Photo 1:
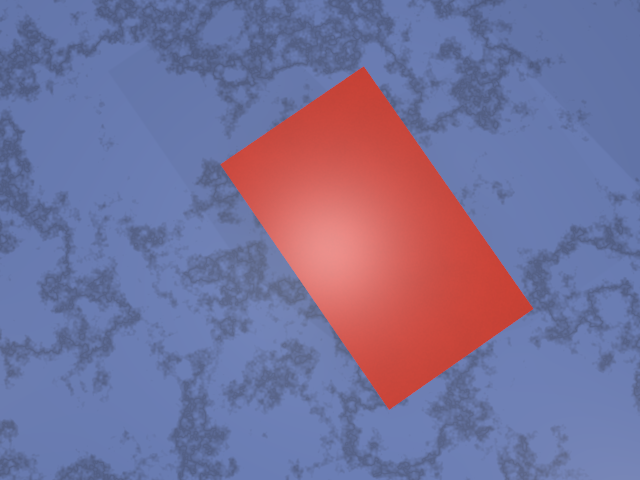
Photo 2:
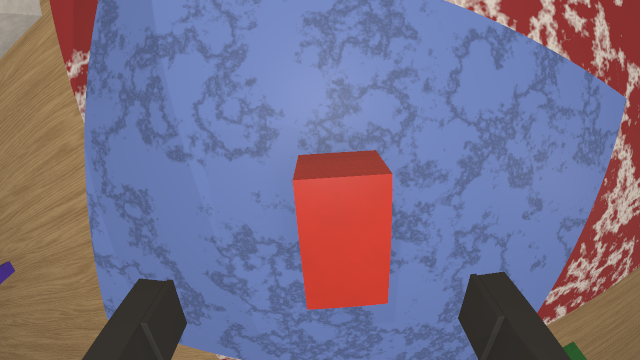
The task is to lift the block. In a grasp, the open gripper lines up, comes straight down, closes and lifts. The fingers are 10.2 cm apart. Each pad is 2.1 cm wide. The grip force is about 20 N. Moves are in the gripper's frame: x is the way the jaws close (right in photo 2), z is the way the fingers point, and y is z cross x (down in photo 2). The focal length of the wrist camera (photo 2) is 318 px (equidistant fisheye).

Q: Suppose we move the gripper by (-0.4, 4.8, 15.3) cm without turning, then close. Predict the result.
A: A finger hits the block on the way in.

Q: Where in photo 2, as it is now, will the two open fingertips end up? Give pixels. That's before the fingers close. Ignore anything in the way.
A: (255, 226) and (377, 223)
